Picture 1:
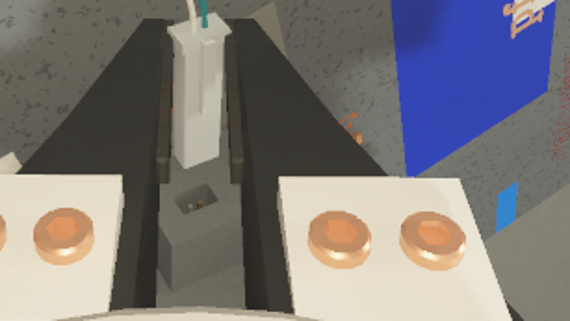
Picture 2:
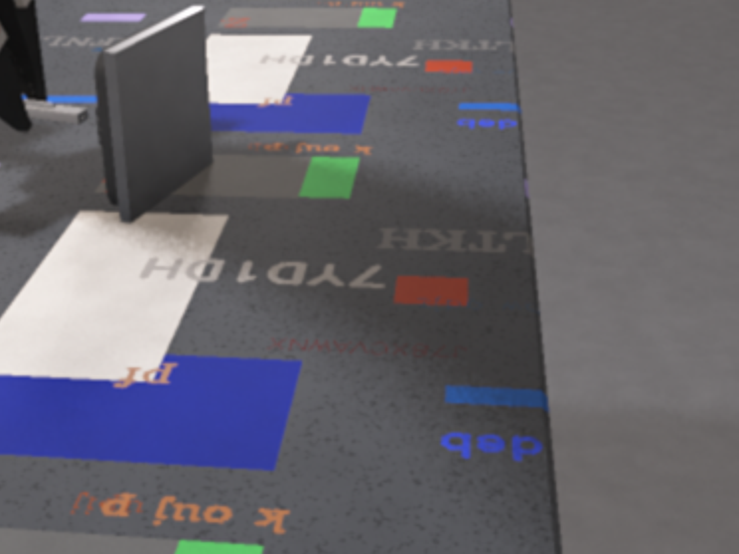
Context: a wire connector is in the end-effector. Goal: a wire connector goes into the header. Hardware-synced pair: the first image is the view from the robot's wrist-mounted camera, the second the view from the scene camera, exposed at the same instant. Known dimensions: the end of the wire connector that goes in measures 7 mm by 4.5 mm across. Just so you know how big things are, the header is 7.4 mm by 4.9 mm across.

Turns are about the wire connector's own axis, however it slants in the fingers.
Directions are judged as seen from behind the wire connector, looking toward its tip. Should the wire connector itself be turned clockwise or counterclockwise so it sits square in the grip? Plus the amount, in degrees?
clockwise, 29°
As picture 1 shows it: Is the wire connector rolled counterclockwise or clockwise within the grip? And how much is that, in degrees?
counterclockwise, 29°
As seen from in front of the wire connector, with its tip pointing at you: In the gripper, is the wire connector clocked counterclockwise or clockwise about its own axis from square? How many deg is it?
clockwise, 29°
